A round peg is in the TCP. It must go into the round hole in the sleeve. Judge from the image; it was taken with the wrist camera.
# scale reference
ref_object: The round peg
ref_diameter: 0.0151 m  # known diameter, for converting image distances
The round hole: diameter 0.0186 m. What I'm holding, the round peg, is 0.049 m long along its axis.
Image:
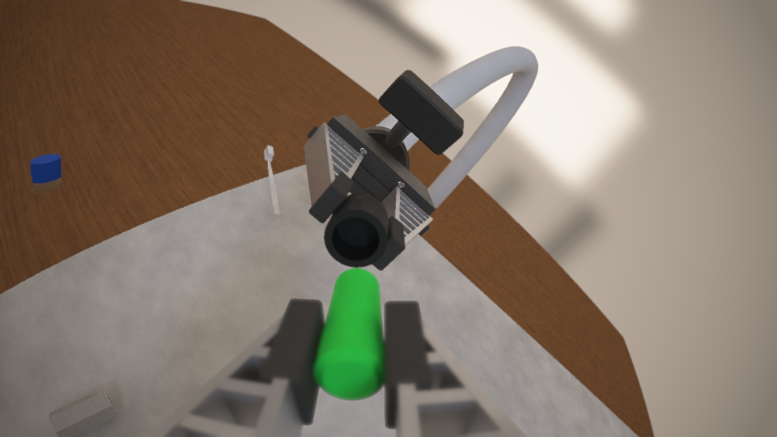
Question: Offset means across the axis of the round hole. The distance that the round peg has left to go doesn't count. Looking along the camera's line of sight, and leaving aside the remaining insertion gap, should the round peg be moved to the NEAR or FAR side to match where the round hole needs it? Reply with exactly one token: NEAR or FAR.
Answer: NEAR

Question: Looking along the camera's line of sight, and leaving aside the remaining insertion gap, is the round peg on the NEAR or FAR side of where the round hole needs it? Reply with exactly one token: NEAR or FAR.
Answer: FAR

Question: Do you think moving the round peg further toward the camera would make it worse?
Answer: No

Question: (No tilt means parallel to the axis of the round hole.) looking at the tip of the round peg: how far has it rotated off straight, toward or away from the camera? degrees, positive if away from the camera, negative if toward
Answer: +10°

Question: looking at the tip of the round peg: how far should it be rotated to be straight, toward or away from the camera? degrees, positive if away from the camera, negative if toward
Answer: -10°

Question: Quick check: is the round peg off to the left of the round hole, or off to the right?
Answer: It's off to the right.

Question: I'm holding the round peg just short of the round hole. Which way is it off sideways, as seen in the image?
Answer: Right.

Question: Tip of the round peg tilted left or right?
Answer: Left
